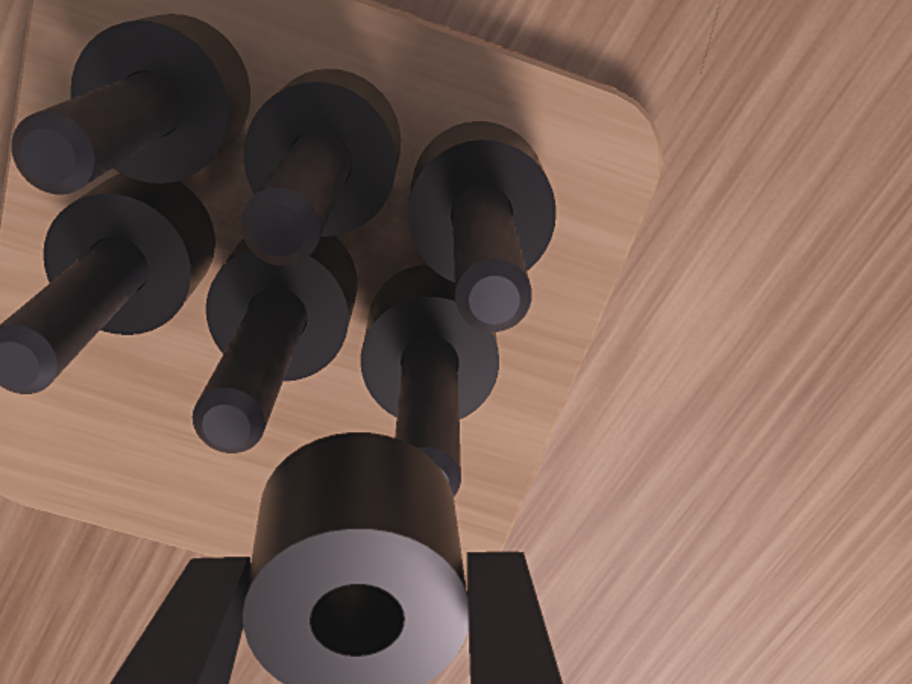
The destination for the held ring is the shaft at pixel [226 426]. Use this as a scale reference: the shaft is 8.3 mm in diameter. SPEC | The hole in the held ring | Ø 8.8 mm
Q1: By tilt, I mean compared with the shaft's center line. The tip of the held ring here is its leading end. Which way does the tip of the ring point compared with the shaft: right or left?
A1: Left

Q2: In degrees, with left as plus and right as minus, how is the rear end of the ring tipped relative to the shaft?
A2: -5°

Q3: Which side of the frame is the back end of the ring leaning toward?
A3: Right

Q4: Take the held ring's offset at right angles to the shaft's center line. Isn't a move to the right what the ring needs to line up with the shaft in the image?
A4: No

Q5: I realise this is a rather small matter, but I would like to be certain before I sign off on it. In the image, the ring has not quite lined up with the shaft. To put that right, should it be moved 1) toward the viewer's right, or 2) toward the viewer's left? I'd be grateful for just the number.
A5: 2

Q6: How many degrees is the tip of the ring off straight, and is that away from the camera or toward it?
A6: 3°, toward the camera

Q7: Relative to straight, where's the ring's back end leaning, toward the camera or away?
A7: It's leaning away from the camera.

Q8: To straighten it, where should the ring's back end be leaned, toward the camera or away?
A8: It should be leaned toward the camera.

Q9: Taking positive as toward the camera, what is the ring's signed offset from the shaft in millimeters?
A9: -1.4 mm

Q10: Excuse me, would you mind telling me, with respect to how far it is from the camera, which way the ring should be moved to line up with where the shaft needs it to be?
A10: Nearer the camera

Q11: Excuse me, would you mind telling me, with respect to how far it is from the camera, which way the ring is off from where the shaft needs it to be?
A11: Too far from the camera
